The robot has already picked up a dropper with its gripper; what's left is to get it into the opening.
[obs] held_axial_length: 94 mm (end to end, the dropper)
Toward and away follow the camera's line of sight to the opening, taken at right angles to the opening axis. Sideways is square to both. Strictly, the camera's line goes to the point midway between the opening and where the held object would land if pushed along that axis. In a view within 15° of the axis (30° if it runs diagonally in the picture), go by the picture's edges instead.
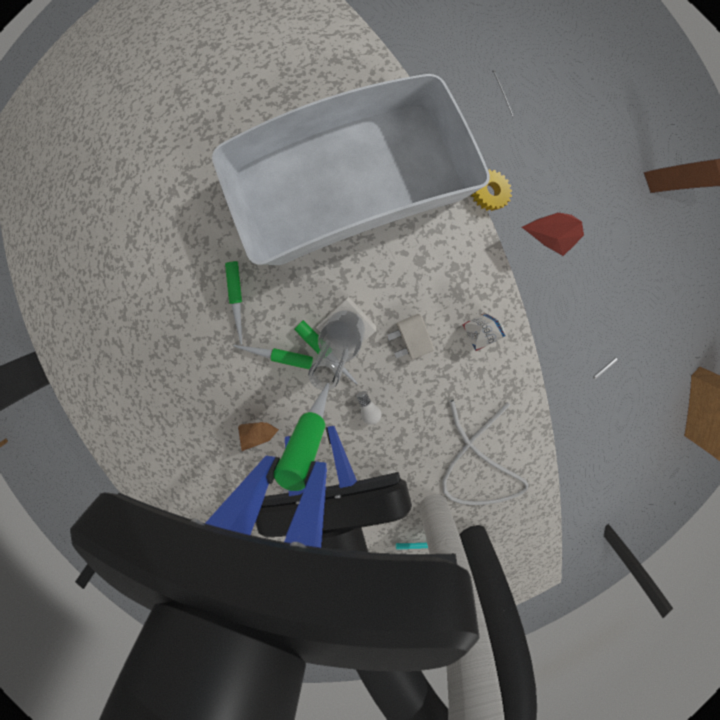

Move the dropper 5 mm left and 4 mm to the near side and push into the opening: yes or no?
Yes. It's already straight, so go ahead.
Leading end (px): (327, 384)
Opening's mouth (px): (323, 376)
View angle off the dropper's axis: 30°
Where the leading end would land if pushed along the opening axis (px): (328, 384)
